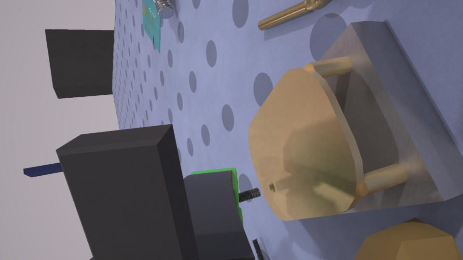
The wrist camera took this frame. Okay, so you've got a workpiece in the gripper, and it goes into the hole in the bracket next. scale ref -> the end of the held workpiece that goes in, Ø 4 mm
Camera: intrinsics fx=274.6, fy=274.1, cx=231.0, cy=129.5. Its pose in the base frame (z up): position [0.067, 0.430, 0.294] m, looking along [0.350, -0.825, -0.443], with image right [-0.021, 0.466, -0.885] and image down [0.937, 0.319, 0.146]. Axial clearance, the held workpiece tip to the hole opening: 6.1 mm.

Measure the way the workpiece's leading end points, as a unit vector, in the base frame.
[-0.12, 0.13, -0.98]
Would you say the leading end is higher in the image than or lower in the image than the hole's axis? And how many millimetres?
Higher, 0.1 mm
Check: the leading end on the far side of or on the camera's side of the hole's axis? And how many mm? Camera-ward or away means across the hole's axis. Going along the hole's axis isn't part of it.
0.0 mm
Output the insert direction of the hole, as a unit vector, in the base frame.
[-0.12, 0.14, -0.98]
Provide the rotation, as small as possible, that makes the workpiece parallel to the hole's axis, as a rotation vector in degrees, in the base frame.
[0, 0, 0]
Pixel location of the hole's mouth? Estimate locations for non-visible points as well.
[272, 188]
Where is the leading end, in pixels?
[258, 191]
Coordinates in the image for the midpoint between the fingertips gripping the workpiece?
[217, 198]
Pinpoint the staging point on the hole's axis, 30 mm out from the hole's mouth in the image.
[203, 209]
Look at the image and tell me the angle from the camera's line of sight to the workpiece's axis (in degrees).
71 degrees
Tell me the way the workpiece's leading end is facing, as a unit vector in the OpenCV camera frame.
[0.93, -0.21, 0.29]
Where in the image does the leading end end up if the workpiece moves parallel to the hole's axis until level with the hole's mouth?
[272, 187]
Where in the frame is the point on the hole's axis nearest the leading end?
[258, 192]
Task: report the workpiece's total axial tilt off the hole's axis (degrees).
0 degrees
